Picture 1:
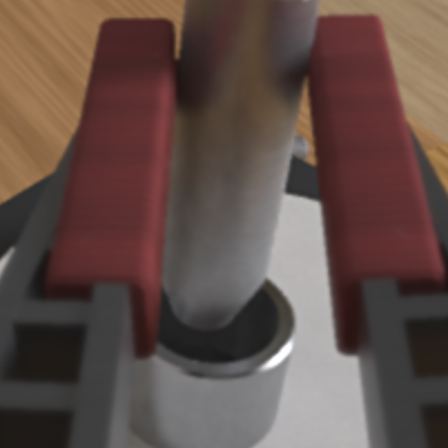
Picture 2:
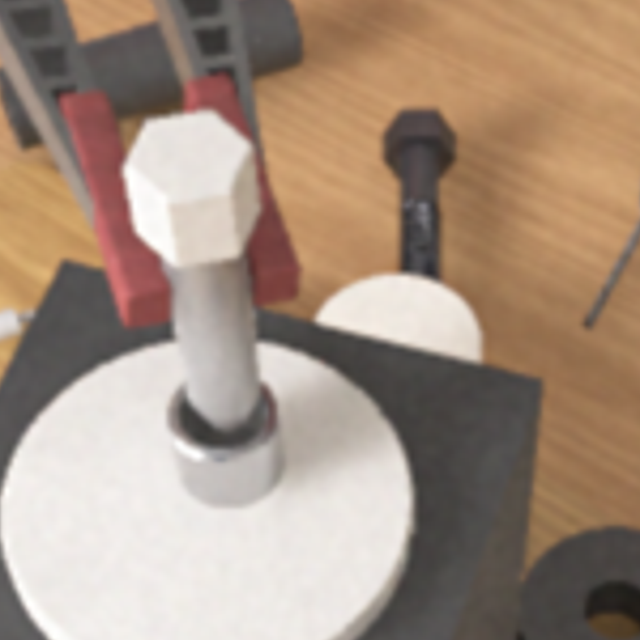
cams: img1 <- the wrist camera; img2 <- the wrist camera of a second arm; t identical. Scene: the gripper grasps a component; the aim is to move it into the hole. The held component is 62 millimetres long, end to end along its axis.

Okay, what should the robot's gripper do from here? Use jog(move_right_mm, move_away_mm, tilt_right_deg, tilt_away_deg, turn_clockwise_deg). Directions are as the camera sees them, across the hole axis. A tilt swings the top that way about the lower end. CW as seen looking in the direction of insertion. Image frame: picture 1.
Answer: jog(0.9, -0.5, 0, 0, 0)

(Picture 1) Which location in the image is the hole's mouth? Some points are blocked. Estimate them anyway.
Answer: [210, 313]

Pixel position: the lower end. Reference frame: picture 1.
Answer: [203, 308]

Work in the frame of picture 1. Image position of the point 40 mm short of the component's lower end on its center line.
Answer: [248, 24]

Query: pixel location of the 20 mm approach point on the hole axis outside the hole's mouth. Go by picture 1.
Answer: [231, 185]

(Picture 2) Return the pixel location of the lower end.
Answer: [228, 413]

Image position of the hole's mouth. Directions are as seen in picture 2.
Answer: [222, 412]

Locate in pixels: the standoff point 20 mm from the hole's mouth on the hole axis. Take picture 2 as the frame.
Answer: [211, 340]

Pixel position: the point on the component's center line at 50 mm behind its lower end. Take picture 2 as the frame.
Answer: [197, 213]

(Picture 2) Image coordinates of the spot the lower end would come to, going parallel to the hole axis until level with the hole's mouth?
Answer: [228, 414]

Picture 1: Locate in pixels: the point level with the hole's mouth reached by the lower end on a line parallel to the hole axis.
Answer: [203, 309]

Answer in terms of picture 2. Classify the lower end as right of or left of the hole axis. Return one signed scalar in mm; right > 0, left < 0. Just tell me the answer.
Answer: +1

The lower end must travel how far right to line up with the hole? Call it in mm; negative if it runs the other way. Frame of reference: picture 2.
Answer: -1
